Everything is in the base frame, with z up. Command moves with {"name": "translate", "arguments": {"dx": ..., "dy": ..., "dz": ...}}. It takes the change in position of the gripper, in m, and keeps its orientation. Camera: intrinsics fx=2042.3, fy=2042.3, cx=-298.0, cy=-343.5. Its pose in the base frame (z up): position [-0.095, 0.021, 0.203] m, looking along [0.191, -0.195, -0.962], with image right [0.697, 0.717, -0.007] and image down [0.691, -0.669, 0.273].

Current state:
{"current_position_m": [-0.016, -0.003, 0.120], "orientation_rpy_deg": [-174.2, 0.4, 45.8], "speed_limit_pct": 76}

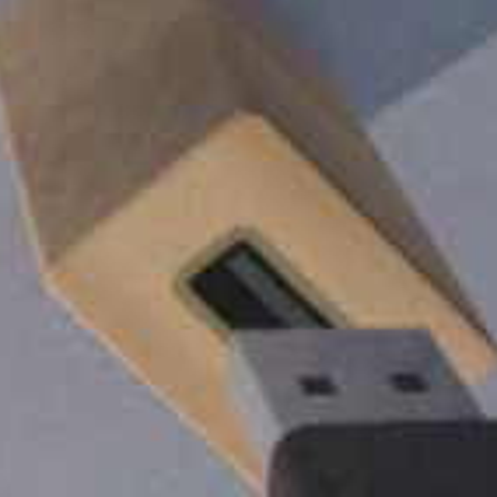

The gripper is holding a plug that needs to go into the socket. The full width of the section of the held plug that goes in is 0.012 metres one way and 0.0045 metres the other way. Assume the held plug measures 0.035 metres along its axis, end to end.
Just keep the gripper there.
{"name": "translate", "arguments": {"dx": 0.000, "dy": 0.000, "dz": 0.000}}
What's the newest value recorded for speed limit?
76%
